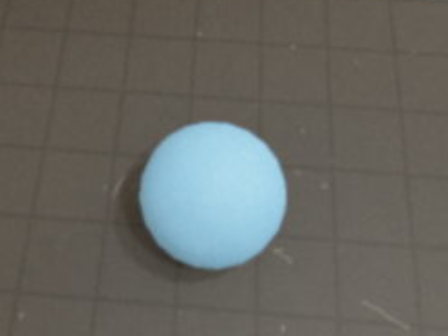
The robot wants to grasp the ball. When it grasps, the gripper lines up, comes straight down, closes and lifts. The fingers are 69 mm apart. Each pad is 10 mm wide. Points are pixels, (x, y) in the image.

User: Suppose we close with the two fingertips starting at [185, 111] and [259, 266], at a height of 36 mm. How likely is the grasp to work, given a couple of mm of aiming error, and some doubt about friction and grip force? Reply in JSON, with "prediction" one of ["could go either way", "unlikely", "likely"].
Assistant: {"prediction": "could go either way"}
